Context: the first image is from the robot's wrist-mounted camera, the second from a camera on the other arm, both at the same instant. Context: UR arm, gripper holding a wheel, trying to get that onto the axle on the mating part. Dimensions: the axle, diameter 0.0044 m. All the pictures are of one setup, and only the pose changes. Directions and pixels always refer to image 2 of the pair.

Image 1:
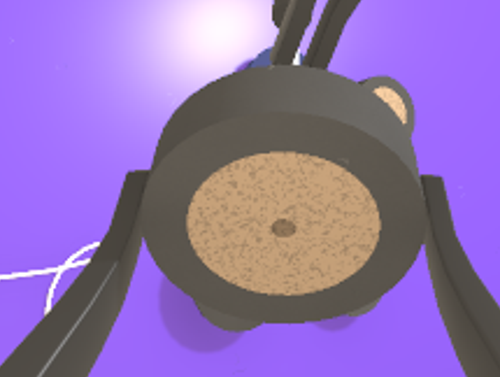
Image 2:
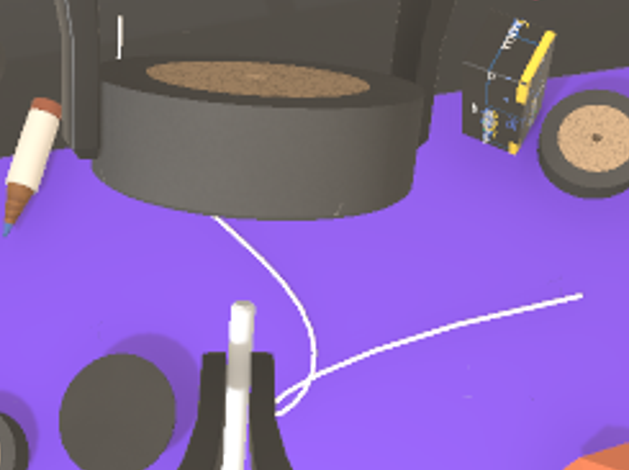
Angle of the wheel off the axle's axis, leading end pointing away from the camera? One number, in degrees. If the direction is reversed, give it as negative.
0
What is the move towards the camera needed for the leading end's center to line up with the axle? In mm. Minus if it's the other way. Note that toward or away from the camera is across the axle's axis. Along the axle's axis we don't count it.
0.0
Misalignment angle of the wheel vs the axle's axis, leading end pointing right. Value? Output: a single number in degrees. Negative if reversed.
0
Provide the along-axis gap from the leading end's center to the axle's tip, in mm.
24.3 mm

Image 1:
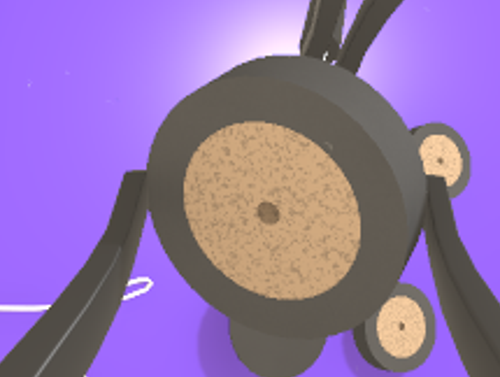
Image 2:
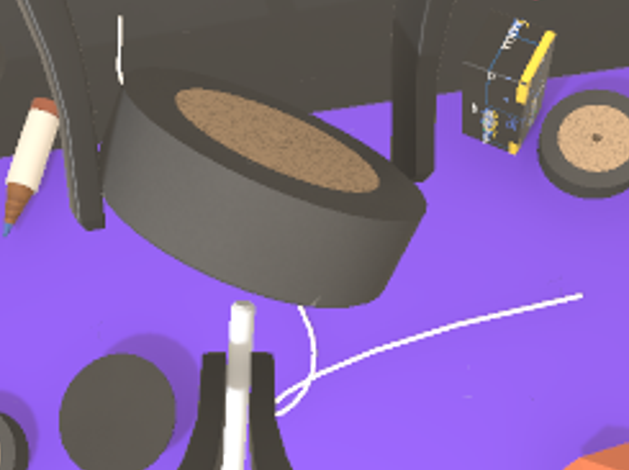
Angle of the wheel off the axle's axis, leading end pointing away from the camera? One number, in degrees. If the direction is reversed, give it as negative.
4
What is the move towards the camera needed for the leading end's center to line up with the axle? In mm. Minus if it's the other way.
-0.4
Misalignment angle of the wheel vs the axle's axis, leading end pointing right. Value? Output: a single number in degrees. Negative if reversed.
-19
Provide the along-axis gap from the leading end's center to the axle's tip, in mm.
15.7 mm

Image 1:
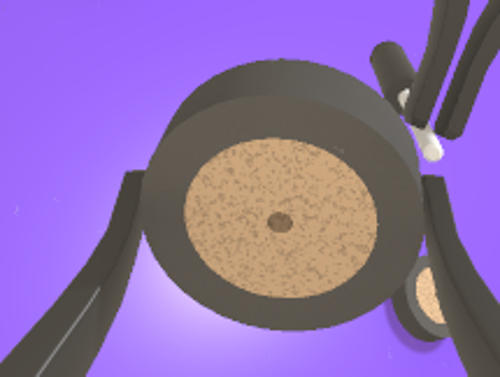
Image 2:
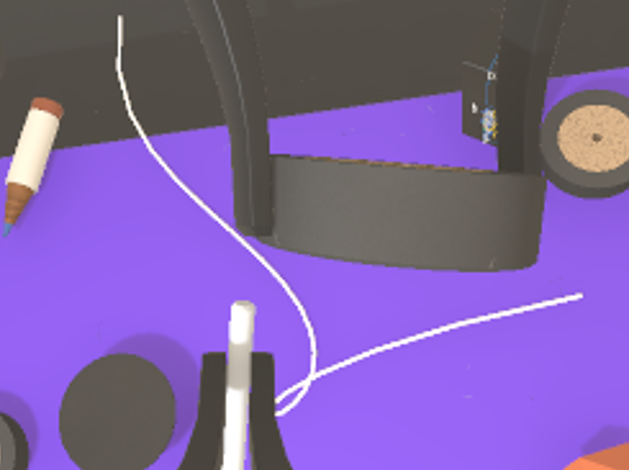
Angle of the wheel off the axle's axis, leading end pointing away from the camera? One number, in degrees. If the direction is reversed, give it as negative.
-12
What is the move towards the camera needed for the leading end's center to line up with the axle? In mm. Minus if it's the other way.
16.8
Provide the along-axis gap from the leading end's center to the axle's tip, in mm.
7.4 mm
